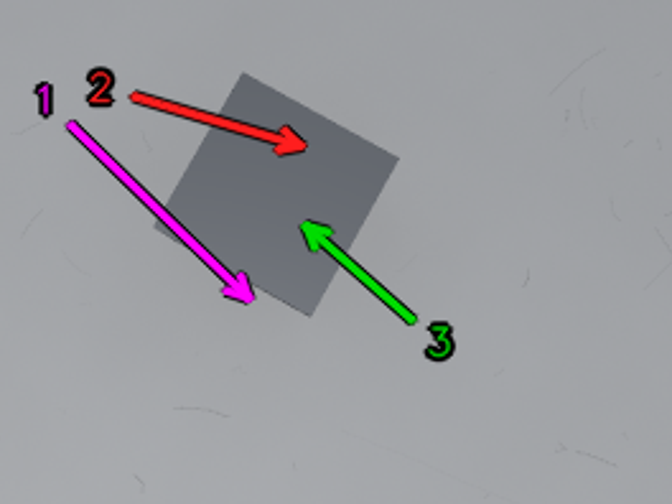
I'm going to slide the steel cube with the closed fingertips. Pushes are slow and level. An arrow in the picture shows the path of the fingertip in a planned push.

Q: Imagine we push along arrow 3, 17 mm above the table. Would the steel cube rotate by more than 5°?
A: No
